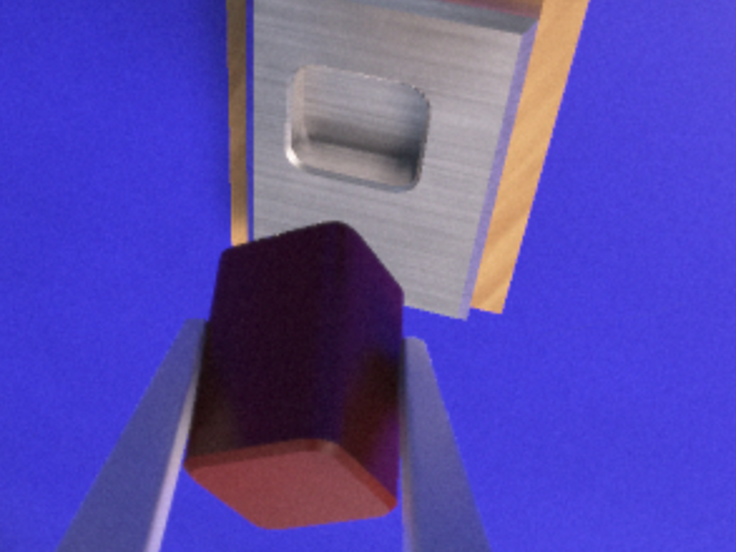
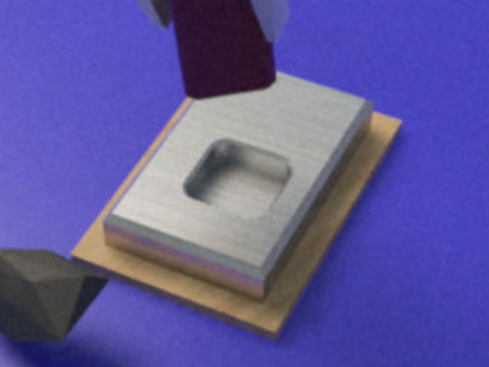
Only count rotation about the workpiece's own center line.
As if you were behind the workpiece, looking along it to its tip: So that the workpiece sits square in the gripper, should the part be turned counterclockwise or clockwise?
clockwise

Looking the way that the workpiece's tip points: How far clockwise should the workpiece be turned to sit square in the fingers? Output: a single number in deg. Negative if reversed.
31

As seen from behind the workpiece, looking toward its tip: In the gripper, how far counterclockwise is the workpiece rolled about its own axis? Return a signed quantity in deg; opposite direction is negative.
31
